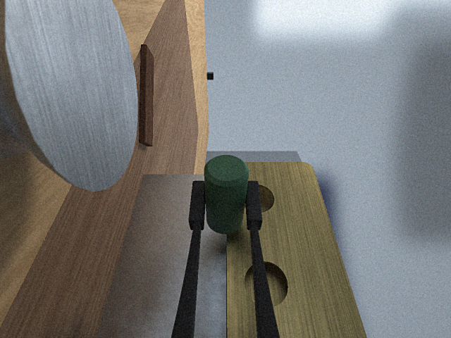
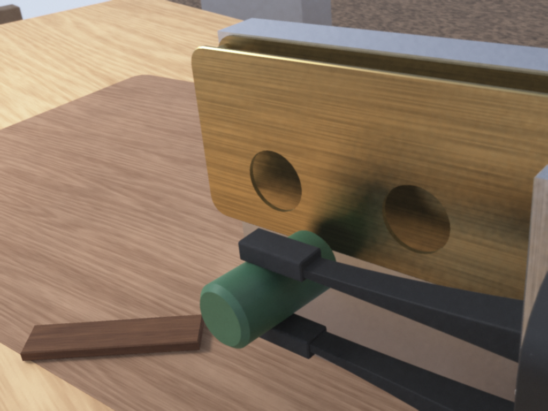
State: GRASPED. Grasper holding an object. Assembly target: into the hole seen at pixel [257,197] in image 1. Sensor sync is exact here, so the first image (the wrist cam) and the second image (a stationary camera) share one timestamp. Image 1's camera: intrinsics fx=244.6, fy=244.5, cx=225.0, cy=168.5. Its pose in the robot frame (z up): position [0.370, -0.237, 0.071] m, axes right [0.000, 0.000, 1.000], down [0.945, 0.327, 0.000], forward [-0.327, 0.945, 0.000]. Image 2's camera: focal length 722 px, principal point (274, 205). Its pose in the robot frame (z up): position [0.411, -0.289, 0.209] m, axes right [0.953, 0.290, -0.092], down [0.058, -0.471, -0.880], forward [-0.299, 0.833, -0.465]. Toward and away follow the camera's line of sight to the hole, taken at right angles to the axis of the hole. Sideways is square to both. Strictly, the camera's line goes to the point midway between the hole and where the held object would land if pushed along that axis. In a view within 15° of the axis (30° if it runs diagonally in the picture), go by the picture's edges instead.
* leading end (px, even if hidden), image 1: (224, 219)
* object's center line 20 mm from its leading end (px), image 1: (225, 200)
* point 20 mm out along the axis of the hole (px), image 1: (260, 180)
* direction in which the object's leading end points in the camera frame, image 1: [-0.03, 0.72, 0.70]
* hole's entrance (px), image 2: (275, 181)
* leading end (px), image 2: (316, 258)
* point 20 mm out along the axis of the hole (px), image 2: (239, 204)
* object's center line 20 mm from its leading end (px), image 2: (277, 282)
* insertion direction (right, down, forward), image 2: [0.63, -0.41, 0.66]
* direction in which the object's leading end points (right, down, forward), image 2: [0.69, -0.37, 0.62]
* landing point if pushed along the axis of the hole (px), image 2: (324, 251)
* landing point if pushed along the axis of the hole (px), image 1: (224, 223)
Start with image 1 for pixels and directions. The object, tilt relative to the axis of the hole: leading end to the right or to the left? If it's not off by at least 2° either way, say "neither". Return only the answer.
neither
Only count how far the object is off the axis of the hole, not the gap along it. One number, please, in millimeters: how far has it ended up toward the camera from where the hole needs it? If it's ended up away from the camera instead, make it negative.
+23.4 mm
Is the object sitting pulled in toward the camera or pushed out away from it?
Pulled in toward the camera, 23.4 mm.
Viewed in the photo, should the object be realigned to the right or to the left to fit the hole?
Right
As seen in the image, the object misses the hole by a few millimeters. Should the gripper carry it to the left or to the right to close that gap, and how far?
To the right, 20.7 mm
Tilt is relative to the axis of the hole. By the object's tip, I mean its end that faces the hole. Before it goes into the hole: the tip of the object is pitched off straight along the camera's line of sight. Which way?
Toward the lens
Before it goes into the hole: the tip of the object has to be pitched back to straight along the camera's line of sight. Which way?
Away from the lens
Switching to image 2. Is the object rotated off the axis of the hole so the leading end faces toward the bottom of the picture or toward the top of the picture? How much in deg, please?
4° down
